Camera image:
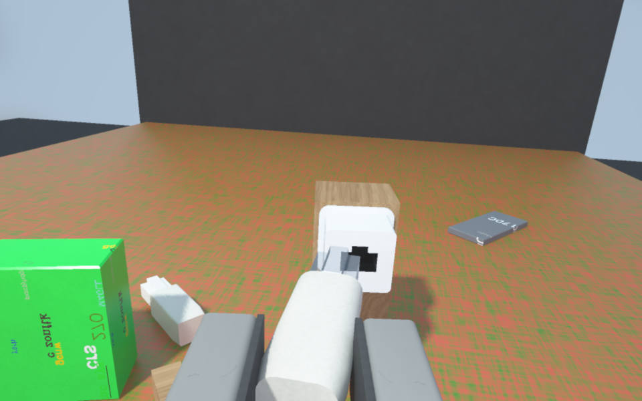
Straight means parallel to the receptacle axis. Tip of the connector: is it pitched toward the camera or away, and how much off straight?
Away, 2°
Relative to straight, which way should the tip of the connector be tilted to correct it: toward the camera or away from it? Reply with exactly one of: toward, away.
toward
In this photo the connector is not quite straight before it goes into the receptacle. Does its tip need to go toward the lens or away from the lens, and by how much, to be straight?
Toward the lens, 2°
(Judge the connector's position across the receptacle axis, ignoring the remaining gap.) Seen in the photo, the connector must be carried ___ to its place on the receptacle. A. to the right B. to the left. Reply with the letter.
A
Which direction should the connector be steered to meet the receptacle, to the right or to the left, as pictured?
It should be steered to the right.
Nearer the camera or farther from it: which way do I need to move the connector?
Farther from it.
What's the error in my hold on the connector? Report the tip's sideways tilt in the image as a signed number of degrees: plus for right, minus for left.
10°
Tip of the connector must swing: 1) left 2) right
1
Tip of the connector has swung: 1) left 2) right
2
